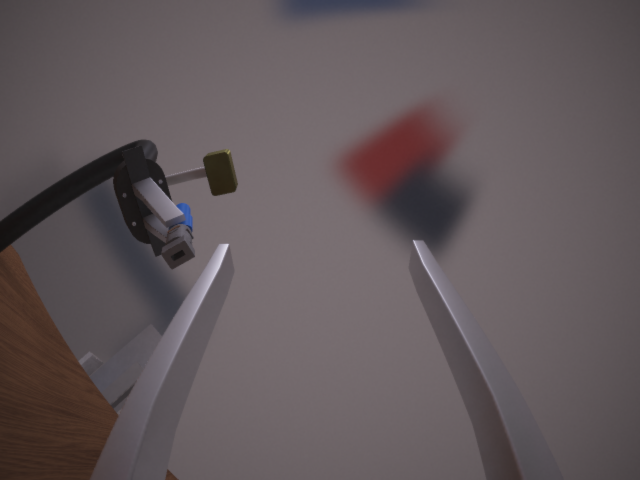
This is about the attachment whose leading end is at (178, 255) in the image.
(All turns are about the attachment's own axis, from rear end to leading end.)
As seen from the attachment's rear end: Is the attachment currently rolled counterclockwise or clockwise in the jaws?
Clockwise
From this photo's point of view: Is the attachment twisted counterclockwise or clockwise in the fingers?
Counterclockwise
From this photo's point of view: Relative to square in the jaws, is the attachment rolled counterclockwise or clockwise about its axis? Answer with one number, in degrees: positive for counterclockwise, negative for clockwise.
14.0
